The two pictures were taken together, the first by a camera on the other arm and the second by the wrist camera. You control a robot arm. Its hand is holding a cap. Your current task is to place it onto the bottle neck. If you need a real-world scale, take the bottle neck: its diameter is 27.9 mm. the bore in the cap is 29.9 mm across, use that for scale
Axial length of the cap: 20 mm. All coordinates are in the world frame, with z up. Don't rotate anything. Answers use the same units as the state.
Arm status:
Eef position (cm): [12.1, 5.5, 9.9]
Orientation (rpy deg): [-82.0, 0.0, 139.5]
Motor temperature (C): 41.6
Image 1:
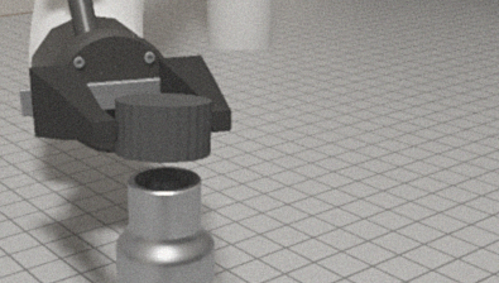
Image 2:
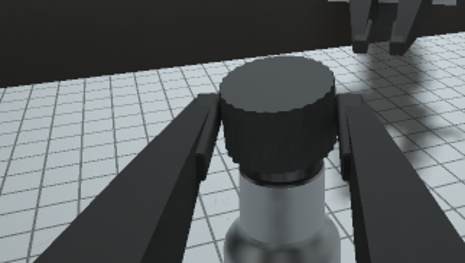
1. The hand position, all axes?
[12.1, 5.5, 9.9]
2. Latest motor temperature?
41.6 C
